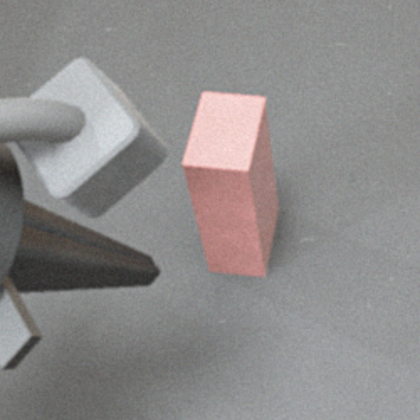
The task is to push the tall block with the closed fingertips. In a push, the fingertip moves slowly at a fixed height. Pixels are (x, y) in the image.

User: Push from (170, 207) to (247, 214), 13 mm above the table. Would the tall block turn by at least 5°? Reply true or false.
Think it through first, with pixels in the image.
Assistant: In the image, it goes mostly right.
The center of mass is at (235, 189). Projected to the push's height, it's at (242, 228).
The push's line passes above the center of mass.
Pushing right, above the center of mass, turns it clockwise.
Answer: true
